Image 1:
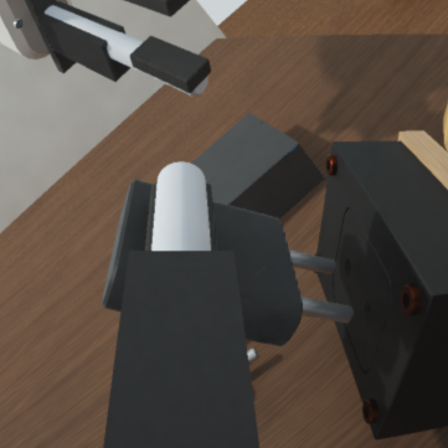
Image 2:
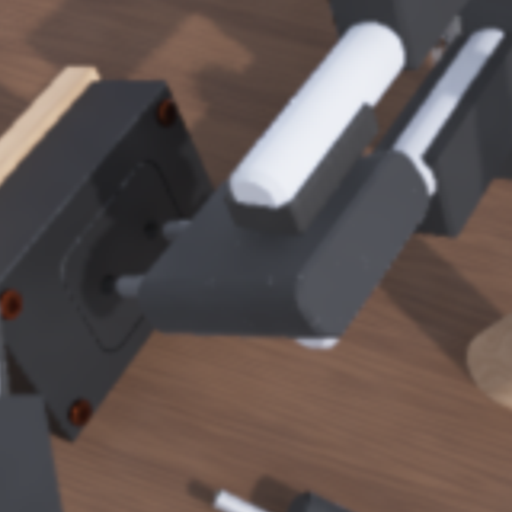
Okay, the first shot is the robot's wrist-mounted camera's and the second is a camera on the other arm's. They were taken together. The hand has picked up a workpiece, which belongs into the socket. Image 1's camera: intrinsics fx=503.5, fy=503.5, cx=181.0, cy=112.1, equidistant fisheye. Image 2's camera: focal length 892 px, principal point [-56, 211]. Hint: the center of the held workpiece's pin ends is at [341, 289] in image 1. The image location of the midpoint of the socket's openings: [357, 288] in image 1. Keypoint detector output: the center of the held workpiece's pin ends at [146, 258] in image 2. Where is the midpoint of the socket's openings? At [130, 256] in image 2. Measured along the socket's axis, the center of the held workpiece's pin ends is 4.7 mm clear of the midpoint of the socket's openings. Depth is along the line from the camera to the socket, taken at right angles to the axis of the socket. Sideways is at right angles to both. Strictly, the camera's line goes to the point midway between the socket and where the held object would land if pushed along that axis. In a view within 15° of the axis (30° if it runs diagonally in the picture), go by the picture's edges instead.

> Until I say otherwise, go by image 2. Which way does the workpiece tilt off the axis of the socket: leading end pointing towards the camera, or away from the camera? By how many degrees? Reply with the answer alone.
away, 14 deg
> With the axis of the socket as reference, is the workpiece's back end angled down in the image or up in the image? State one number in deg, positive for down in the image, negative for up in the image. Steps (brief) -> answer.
Leading end at [146, 258]
50 mm back along its center line: [323, 244]
If it were straight, that would be at [356, 301]
The difference has a component of 48.5 px up in the image
At about 5.37 px/mm, that's 48.5 / 5.37 = 9.0 mm
Its back end leans asin(9.0 / 50) = 10° that way, so its leading end points down in the image
Final answer: -10
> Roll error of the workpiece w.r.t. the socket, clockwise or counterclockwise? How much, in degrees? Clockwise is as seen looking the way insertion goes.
clockwise, 3 deg
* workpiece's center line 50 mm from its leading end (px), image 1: [157, 247]
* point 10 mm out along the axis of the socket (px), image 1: [321, 290]
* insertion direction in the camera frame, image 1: [1.00, 0.00, 0.00]
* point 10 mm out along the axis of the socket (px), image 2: [164, 263]
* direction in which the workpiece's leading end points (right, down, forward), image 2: [-0.45, 0.10, 0.89]
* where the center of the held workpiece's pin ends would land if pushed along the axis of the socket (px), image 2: [130, 255]
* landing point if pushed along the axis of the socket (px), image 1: [357, 288]
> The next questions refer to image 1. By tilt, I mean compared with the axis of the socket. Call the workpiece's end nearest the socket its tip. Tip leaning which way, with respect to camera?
Away from the camera.
